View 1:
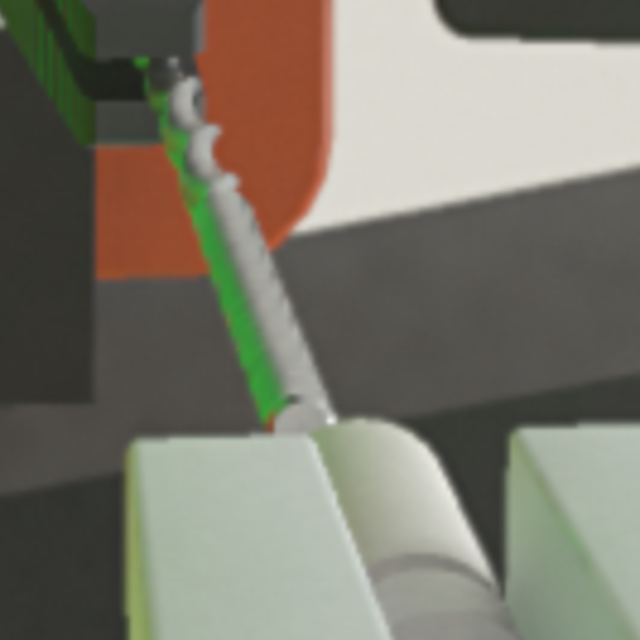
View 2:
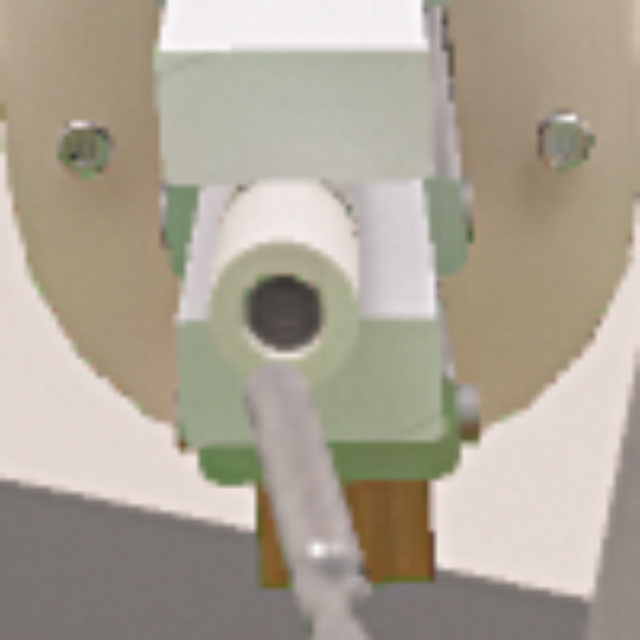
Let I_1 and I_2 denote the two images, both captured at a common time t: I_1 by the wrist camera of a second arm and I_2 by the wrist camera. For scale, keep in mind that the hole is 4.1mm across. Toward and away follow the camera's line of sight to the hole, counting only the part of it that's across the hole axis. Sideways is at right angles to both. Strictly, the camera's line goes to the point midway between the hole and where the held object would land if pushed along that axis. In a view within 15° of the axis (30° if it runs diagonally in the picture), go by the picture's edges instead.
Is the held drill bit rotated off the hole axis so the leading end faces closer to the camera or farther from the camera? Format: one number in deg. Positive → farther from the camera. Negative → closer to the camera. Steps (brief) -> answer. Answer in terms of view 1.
Leading end at (301, 428)
50 mm back along its center line: (168, 77)
If it were straight, that would be at (194, 156)
The difference has a component of 83.2 px closer to the camera
At about 16.29 px/mm, that's 83.2 / 16.29 = 5.1 mm
Its tail end leans asin(5.1 / 50) = 6° that way, so its leading end points farther from the camera
=> 6
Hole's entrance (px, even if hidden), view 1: (357, 505)
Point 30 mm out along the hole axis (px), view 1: (274, 303)
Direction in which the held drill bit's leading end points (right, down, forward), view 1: [0.09, 0.34, -0.94]
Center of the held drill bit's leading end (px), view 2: (275, 391)
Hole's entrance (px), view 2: (284, 315)
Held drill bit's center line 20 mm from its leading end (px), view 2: (313, 525)
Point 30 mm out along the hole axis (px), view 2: (274, 483)
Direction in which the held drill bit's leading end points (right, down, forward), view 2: [-0.21, -0.46, 0.86]
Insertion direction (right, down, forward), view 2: [-0.11, -0.44, 0.89]
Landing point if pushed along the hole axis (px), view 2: (279, 334)
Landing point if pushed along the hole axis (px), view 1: (334, 512)
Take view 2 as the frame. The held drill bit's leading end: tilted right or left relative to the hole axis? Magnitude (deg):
6 deg left
